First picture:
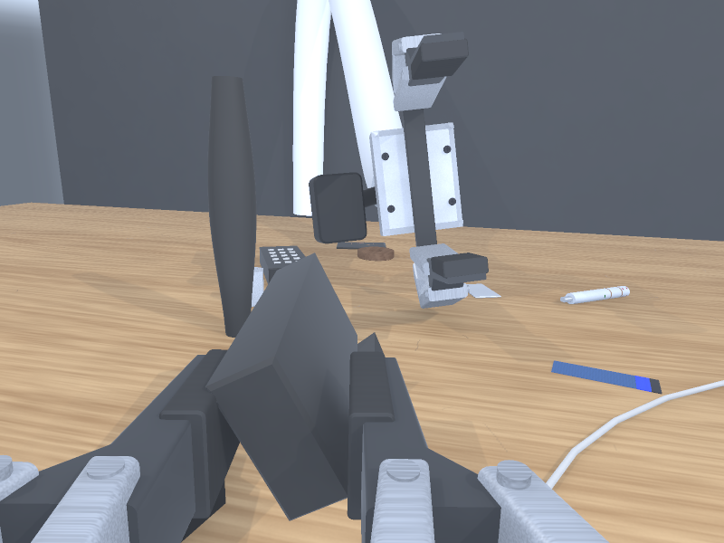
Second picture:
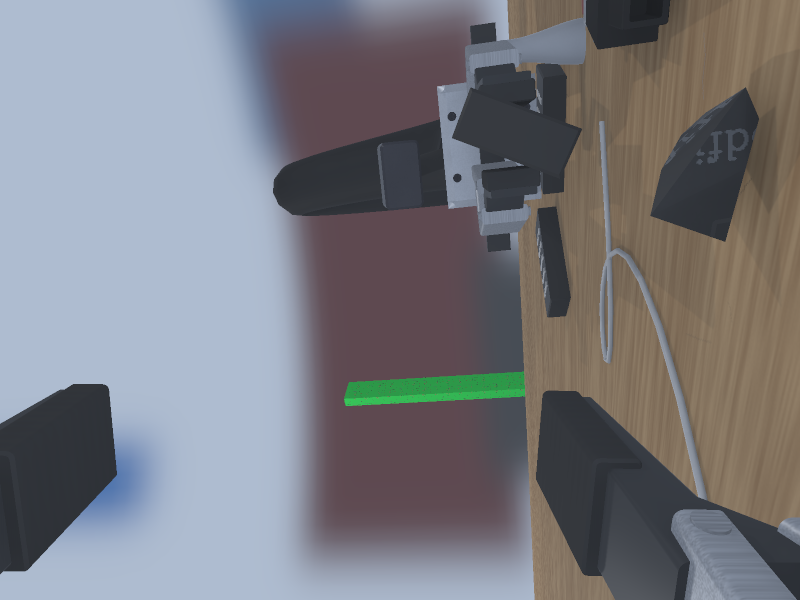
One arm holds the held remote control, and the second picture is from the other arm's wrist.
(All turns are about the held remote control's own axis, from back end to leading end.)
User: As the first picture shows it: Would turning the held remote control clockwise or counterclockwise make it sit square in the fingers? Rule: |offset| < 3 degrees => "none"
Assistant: clockwise
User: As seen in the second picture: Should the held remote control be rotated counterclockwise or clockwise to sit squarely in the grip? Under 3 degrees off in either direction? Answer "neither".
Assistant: counterclockwise
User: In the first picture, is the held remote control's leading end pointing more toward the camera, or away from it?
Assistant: away
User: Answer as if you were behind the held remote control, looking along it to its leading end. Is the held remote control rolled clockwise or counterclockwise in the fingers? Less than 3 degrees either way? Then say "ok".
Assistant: counterclockwise
